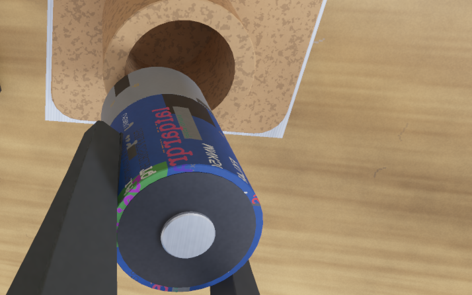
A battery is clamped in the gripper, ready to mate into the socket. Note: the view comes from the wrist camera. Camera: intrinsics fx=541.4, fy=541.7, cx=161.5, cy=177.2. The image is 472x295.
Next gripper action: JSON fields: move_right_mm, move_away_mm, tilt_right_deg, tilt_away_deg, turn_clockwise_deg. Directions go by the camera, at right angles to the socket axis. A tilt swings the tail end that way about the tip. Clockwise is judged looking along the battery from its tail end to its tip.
{"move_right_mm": 10.6, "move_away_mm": -7.3, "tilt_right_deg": -3, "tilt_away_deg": 6, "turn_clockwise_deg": 0}
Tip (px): x=154, y=118
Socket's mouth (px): x=180, y=74
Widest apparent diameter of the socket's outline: 112 px
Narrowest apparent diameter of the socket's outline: 100 px
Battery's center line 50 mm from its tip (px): x=179, y=205
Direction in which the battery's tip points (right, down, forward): [-0.13, -0.49, 0.86]
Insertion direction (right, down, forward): [-0.09, -0.60, 0.80]
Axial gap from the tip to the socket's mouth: 11 mm
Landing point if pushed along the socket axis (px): x=151, y=101
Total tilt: 7°
